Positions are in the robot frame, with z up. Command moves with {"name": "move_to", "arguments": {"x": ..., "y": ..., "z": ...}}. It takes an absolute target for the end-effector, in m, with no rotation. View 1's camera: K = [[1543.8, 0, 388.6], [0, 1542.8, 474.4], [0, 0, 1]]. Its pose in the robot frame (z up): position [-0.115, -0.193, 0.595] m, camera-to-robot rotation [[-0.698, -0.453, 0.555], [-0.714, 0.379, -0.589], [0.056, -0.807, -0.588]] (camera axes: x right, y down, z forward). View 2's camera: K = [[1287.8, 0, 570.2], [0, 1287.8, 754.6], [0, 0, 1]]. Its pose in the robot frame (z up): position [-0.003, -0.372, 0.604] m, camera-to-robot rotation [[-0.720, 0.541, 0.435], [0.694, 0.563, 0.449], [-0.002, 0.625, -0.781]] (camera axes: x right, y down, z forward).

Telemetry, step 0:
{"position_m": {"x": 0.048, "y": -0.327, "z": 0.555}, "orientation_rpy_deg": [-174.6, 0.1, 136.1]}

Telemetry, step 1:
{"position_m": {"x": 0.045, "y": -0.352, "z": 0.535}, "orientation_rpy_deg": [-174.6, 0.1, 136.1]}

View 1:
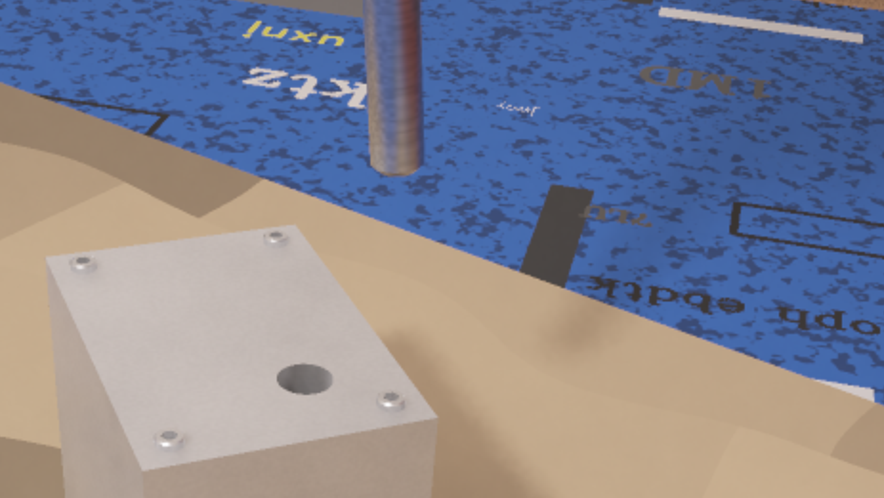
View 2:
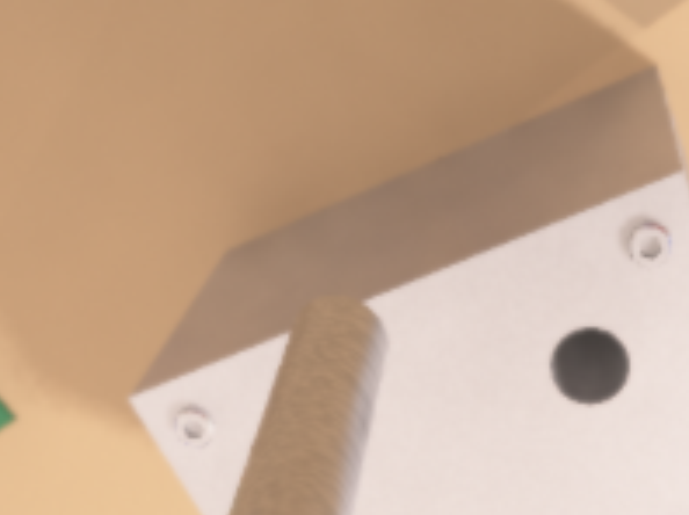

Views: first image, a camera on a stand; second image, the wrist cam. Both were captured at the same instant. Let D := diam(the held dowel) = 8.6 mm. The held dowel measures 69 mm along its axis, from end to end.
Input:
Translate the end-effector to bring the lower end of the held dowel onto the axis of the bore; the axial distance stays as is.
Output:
{"name": "move_to", "arguments": {"x": 0.038, "y": -0.327, "z": 0.535}}

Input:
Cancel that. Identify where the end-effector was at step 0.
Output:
{"x": 0.048, "y": -0.327, "z": 0.555}

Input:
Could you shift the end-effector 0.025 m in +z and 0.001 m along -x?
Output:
{"name": "move_to", "arguments": {"x": 0.044, "y": -0.352, "z": 0.560}}
